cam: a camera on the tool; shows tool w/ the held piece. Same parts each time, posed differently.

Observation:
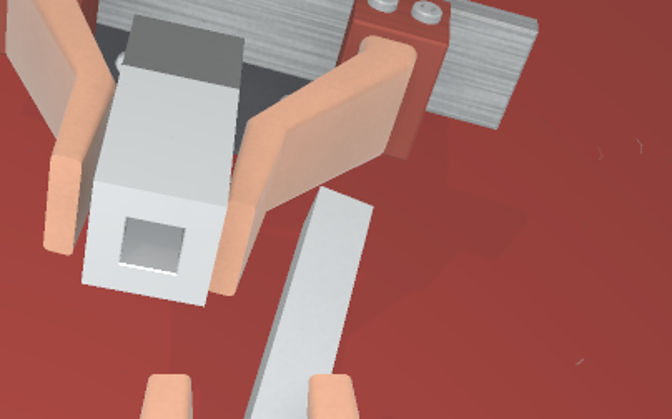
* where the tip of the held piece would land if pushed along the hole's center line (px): (337, 187)

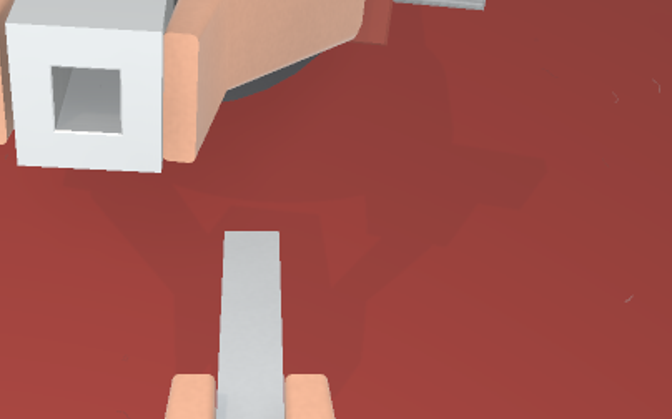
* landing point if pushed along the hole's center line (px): (251, 249)

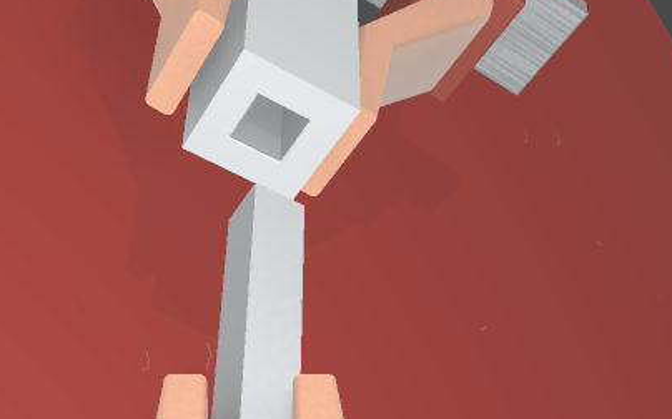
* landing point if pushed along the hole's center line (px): (270, 131)

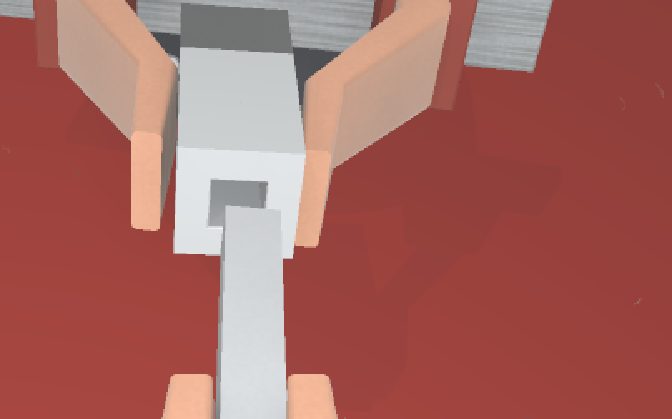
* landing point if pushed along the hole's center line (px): (246, 161)

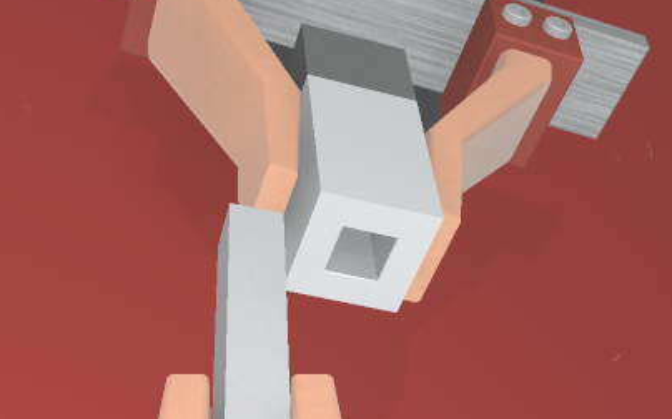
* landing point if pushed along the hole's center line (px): (248, 191)

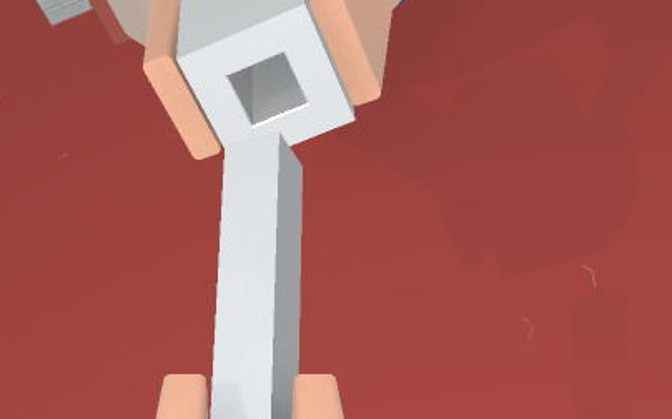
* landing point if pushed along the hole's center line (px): (261, 78)

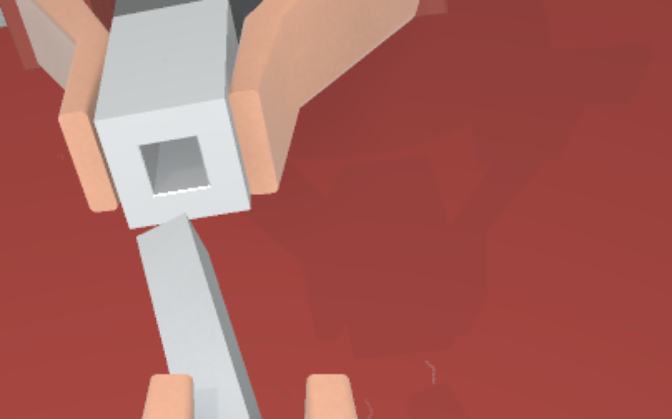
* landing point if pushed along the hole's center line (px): (177, 176)

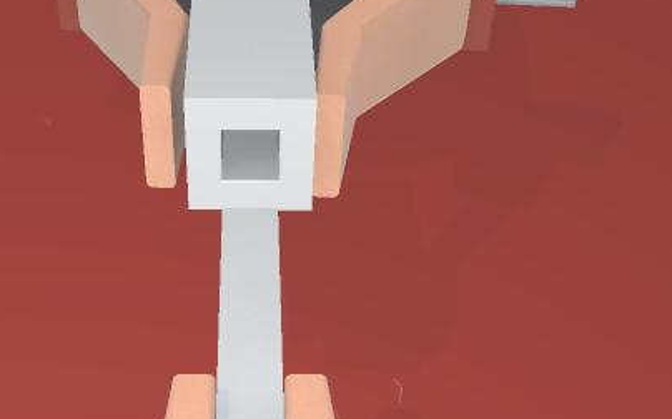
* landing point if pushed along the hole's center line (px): (250, 156)
